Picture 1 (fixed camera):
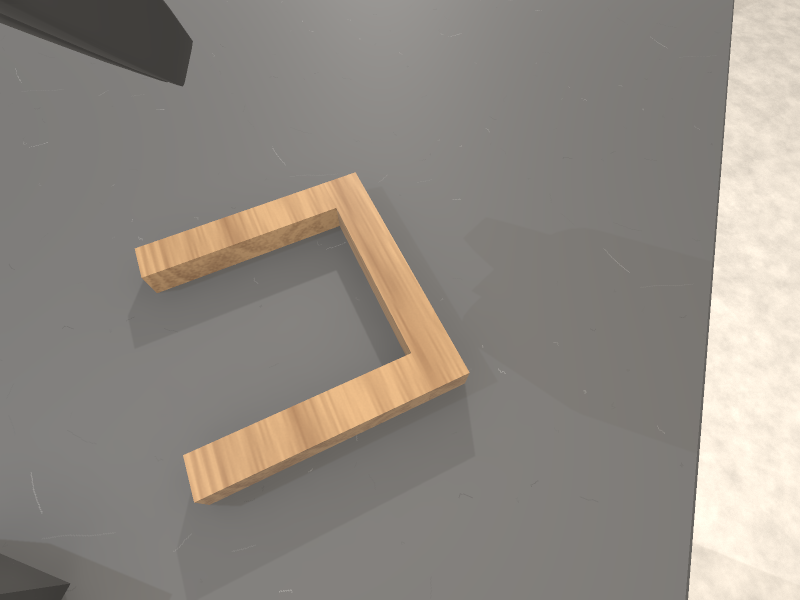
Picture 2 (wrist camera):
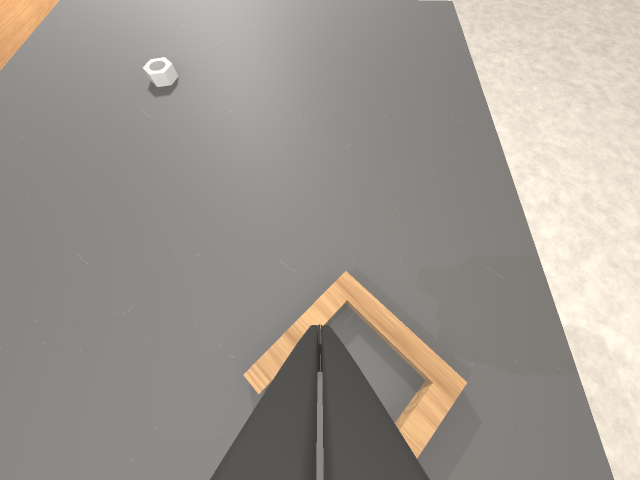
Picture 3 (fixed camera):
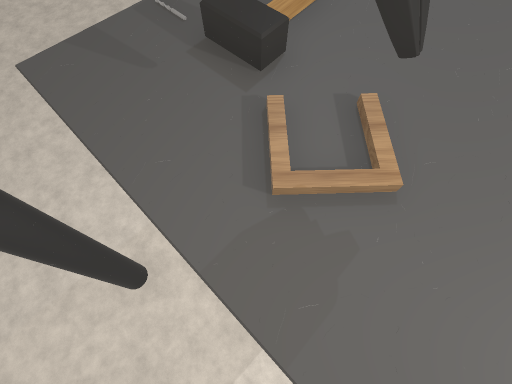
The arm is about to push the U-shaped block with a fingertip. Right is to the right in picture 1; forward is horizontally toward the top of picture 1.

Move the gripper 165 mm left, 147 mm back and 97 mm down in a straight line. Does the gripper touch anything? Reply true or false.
true
